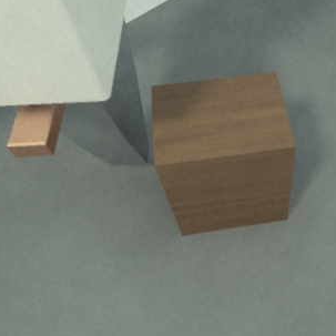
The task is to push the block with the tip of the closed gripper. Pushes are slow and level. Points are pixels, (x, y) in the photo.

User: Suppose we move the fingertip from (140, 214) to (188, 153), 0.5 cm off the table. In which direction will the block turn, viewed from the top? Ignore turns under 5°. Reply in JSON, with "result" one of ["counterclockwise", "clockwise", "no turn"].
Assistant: {"result": "clockwise"}
